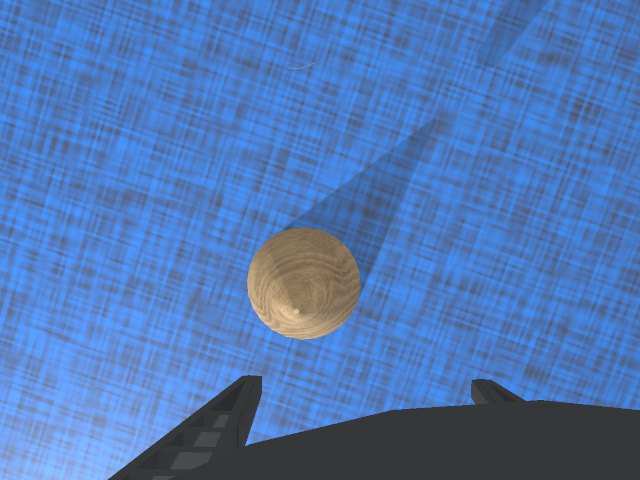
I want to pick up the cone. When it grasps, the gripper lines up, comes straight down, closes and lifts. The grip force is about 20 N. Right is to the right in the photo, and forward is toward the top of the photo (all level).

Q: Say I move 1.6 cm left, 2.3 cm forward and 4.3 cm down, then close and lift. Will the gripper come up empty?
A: Yes

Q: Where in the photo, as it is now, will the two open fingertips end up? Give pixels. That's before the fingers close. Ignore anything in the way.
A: [226, 268] and [388, 270]
